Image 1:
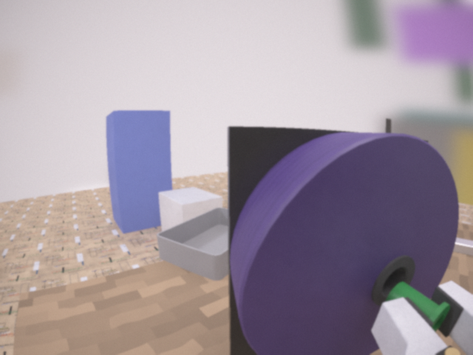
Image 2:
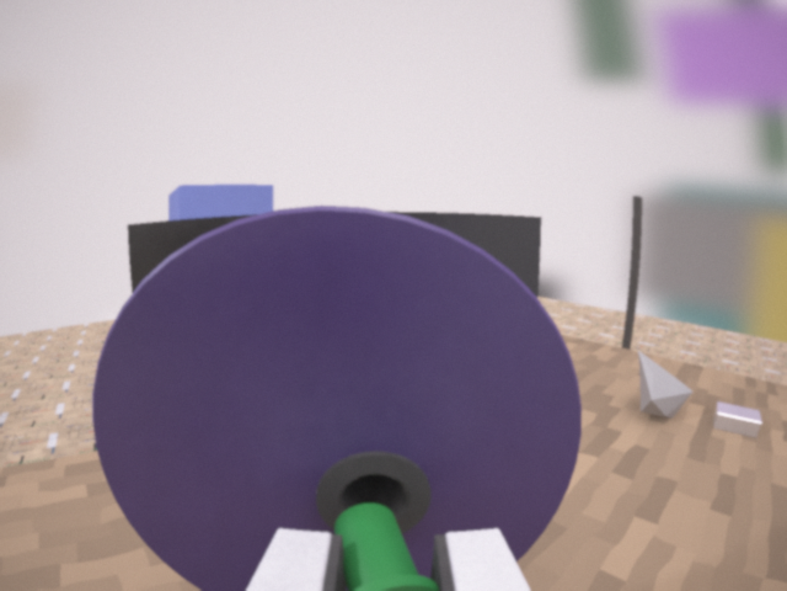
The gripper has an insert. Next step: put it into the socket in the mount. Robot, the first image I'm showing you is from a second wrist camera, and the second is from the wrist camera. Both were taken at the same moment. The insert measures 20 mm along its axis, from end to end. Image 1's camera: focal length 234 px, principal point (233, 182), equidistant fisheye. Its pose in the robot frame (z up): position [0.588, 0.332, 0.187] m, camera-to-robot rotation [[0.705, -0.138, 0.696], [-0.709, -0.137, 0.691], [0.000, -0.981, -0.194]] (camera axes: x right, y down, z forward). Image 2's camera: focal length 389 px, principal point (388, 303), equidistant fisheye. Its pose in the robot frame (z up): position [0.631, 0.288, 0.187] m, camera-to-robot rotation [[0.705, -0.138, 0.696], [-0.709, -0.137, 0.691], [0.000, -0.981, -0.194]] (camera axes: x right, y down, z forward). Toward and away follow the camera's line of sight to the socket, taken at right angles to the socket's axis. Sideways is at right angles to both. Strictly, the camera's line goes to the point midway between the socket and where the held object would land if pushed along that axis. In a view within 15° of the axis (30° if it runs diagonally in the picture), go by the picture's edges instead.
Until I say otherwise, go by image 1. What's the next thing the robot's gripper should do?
Tilt the insert's rear end 5° down in the image and 6° closer to the camera, pivoting on its tip. Shift the insert 3.4 mm up in the image. Then slide it straight in.
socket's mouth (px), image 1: (395, 282)
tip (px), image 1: (395, 295)
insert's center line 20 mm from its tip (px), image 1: (435, 324)
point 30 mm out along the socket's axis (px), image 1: (451, 330)
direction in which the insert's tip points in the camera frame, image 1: [-0.24, -0.19, 0.95]
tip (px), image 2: (365, 525)
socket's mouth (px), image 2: (374, 501)
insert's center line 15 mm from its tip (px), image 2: (384, 588)
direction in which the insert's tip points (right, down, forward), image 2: [-0.24, -0.19, 0.95]
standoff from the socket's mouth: 3.6 mm
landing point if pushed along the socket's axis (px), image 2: (364, 513)
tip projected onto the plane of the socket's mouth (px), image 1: (389, 290)
